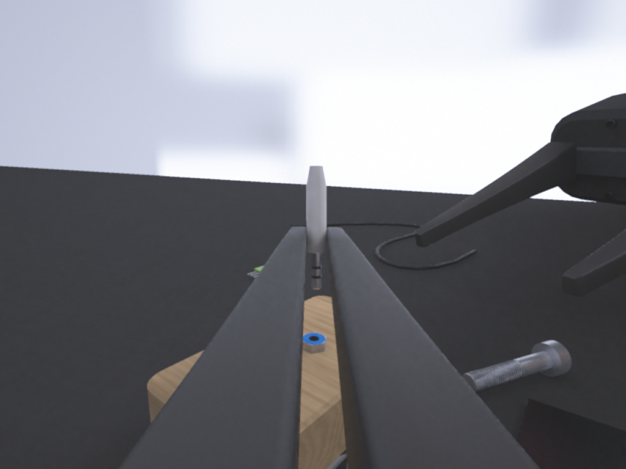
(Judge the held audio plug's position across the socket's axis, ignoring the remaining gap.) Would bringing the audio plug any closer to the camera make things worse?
No

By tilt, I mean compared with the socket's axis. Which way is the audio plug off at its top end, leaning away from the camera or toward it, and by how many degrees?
Away from the camera, 3.4°

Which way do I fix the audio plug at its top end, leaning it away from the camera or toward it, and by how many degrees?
Toward the camera, 3.4°
